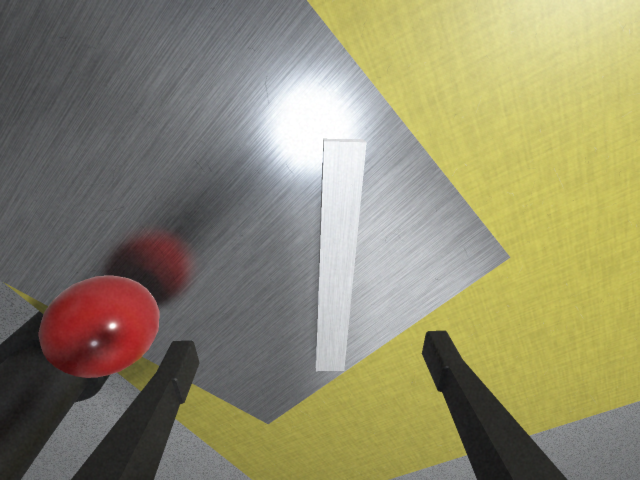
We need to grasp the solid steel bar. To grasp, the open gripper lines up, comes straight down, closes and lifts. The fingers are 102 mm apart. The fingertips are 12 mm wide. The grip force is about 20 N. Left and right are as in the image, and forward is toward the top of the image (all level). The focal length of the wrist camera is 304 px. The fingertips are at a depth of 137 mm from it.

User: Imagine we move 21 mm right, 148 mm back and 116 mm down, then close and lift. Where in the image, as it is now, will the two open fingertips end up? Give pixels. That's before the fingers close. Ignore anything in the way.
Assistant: (282, 367) and (382, 363)

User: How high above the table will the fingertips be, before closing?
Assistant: 5 mm

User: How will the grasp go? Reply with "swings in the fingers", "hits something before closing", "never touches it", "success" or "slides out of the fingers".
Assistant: swings in the fingers

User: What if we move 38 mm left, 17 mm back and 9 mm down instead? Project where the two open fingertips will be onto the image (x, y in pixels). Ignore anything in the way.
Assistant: (131, 364) and (337, 356)

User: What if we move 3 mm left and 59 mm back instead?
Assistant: (212, 432) and (401, 422)
